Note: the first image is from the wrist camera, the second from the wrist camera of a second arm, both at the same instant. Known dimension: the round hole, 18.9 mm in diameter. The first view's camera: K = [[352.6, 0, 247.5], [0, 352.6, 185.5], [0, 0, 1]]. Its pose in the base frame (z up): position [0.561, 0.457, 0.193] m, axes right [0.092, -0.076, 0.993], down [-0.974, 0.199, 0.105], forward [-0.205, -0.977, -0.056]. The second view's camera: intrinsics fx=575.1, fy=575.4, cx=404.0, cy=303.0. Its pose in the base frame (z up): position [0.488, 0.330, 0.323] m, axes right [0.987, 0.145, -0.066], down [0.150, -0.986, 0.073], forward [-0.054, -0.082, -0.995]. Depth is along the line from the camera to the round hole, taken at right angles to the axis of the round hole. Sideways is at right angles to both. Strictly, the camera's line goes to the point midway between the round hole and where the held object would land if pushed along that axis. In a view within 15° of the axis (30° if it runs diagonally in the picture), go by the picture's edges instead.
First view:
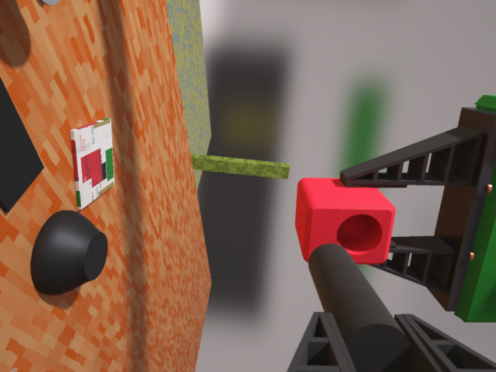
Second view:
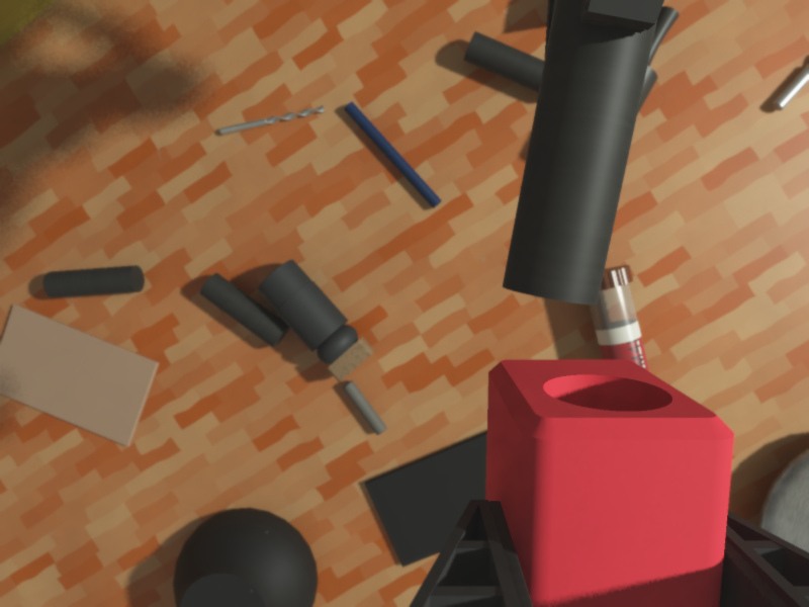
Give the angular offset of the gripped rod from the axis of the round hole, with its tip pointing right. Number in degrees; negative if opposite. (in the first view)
-3.9

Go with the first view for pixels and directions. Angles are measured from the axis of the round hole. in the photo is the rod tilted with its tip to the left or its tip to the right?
left

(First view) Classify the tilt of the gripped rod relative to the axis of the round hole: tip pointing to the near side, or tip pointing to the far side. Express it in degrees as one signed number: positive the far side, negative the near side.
8.5

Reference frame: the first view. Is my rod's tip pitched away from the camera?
Yes.

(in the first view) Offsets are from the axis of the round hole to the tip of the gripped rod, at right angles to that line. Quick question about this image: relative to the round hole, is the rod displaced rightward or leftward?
It's displaced leftward.
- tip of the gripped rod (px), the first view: (329, 263)
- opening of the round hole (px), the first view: (359, 234)
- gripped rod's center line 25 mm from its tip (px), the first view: (345, 294)
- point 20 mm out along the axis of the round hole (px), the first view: (374, 260)
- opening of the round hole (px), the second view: (605, 391)
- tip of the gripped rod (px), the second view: (548, 294)
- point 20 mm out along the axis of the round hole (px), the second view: (612, 262)
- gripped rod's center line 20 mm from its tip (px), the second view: (571, 180)
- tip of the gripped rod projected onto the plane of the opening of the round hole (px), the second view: (546, 367)
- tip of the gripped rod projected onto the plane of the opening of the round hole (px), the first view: (323, 246)

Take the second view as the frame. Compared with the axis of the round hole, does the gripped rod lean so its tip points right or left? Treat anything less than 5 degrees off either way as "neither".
left

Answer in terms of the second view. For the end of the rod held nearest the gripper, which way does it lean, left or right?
right
